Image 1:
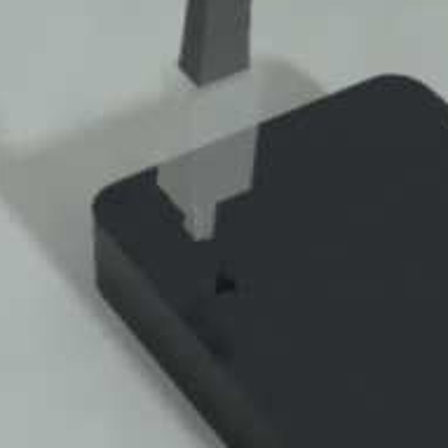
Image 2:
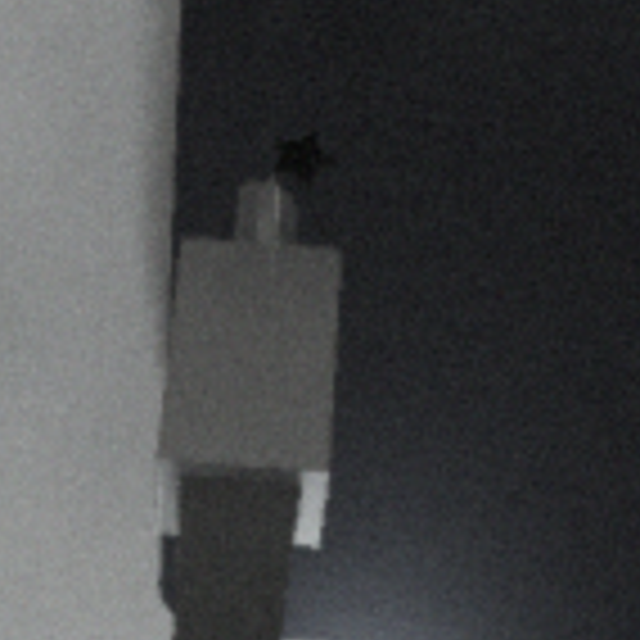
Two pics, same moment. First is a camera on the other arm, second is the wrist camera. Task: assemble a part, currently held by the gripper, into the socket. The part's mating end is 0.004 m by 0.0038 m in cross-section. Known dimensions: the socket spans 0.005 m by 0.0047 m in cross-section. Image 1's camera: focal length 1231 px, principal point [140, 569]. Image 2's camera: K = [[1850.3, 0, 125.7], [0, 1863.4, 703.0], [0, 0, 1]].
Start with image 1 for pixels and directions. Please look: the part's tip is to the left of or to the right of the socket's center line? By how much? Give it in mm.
Left, 3.5 mm
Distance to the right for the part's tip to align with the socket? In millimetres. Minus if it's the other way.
3.5
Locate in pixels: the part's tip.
[199, 234]
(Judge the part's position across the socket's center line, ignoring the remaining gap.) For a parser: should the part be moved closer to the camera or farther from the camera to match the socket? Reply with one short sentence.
It should be moved closer to the camera.
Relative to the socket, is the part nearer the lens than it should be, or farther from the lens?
Farther
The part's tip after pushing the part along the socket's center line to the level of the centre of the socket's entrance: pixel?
[197, 275]
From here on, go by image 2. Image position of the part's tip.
[266, 190]
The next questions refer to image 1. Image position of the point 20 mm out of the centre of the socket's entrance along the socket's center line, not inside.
[231, 160]
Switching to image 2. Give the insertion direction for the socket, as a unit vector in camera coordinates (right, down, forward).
[0.10, -0.81, 0.58]
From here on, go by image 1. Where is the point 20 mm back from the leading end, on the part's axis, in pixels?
[210, 107]
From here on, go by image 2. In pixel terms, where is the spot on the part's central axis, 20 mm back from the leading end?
[245, 430]
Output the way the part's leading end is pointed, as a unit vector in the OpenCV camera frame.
[0.10, -0.84, 0.53]
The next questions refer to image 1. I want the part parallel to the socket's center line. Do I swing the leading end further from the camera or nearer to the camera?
Nearer
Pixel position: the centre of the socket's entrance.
[223, 282]
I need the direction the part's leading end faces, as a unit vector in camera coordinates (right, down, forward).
[-0.02, 0.51, 0.86]
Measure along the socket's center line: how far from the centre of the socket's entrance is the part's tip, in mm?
7.1 mm
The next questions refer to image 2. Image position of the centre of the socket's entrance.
[300, 159]
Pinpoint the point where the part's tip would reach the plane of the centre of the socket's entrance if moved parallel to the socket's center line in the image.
[272, 120]
